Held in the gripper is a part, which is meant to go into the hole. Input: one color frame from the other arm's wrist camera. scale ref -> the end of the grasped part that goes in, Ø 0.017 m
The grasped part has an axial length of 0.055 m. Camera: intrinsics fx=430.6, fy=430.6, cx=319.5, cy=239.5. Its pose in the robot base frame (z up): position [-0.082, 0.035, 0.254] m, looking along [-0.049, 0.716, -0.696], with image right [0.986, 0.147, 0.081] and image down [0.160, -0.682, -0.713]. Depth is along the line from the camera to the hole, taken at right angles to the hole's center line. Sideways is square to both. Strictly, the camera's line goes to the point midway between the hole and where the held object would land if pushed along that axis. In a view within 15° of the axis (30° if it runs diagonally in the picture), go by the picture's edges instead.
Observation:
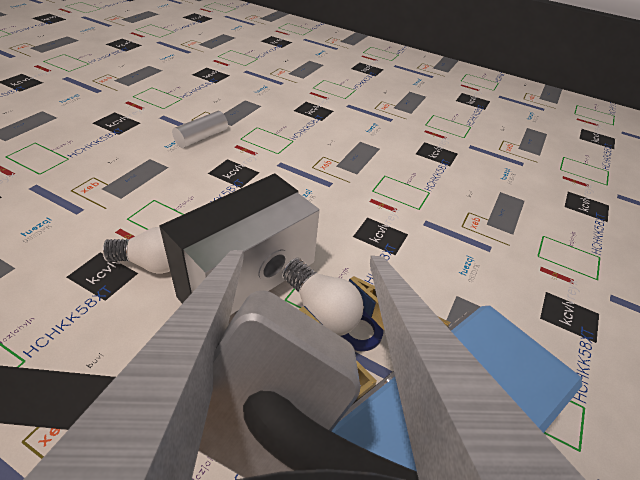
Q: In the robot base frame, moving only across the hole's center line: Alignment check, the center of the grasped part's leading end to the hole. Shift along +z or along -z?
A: -z
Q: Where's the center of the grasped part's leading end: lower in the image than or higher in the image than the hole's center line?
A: Higher
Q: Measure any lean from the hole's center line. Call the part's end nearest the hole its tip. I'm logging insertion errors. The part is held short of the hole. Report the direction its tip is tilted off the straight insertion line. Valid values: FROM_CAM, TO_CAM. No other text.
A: TO_CAM
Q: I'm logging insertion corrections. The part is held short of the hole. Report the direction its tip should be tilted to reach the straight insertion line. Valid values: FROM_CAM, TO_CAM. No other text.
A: FROM_CAM
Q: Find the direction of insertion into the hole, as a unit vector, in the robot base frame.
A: [-0.79, 0.62, 0.00]
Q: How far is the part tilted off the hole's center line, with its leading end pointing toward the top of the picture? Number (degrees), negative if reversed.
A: 1
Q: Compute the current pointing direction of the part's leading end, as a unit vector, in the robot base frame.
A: [-0.81, 0.59, 0.08]
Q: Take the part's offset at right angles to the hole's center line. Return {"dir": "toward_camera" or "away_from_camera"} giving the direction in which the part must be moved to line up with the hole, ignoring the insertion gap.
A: {"dir": "away_from_camera"}
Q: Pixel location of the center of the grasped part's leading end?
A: (290, 267)
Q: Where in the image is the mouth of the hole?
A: (274, 266)
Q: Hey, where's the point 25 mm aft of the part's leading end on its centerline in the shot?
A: (318, 292)
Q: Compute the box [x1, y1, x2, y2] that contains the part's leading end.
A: [281, 257, 299, 277]
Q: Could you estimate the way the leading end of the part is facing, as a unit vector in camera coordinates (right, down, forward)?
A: [-0.70, -0.59, 0.40]
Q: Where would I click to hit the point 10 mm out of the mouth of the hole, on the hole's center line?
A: (284, 274)
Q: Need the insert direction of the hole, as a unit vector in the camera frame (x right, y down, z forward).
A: [-0.68, -0.55, 0.48]
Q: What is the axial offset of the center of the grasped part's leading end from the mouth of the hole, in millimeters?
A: 15
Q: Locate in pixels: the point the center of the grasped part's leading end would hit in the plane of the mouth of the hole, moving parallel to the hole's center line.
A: (275, 254)
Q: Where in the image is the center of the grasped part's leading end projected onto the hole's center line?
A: (289, 279)
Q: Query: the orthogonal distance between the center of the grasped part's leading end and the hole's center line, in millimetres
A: 11
